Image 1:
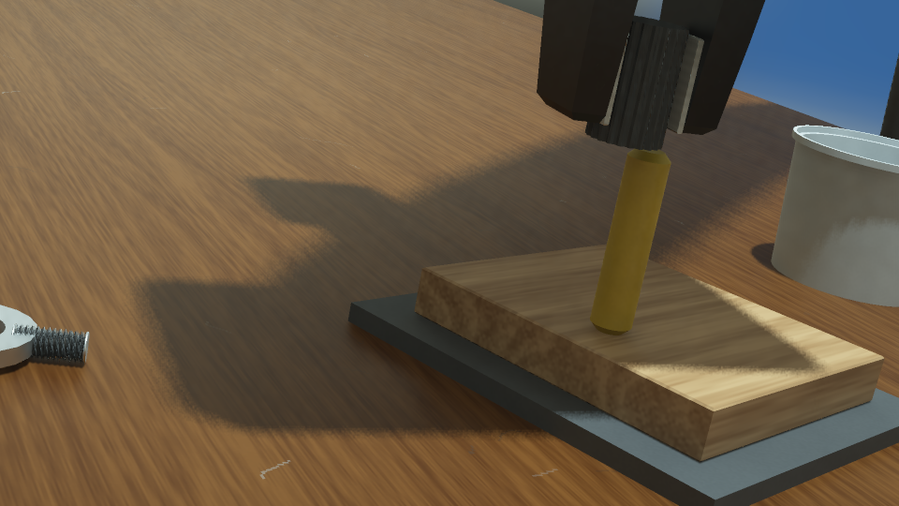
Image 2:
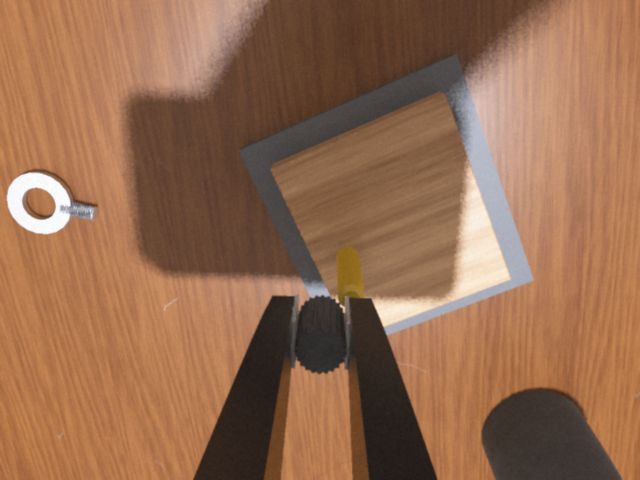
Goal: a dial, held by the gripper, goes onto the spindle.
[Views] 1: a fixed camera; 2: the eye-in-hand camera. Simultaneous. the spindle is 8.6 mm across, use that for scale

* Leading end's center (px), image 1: (623, 140)
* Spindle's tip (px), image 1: (651, 150)
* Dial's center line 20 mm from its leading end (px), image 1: (647, 33)
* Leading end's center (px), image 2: (321, 315)
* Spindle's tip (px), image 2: (351, 298)
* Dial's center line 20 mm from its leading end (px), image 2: (320, 347)
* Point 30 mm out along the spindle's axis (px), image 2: (355, 347)
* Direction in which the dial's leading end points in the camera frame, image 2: [0.02, -0.34, 0.94]
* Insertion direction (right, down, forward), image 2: [0.02, -0.34, 0.94]
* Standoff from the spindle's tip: 2.4 mm
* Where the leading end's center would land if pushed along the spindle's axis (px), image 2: (321, 312)
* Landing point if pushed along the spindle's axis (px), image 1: (620, 152)
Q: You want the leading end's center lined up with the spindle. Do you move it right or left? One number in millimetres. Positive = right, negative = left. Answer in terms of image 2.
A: 9.6
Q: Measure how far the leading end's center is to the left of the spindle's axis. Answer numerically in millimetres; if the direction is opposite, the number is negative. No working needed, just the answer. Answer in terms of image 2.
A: 9.6
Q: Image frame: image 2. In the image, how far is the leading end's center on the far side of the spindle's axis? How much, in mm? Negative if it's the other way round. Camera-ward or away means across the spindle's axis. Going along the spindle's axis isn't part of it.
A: 4.5
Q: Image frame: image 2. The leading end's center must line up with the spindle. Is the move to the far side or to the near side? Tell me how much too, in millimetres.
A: Near side, 4.5 mm
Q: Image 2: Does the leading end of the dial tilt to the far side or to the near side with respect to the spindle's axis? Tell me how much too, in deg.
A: 0°
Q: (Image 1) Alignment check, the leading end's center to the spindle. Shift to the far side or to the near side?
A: Far side
